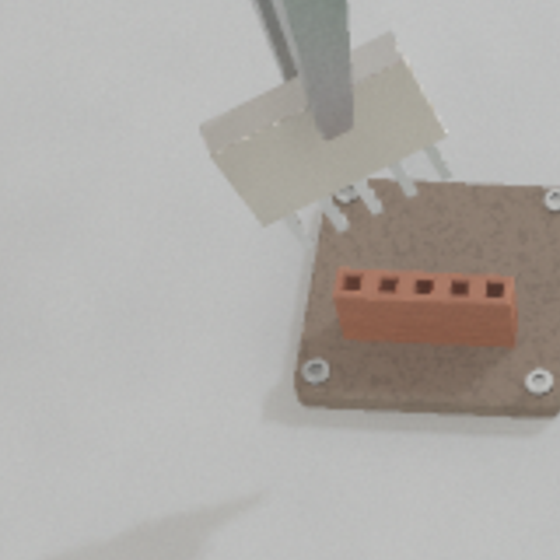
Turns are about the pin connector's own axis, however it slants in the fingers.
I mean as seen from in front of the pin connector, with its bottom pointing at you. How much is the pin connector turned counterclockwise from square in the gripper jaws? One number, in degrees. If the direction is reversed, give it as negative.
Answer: 11
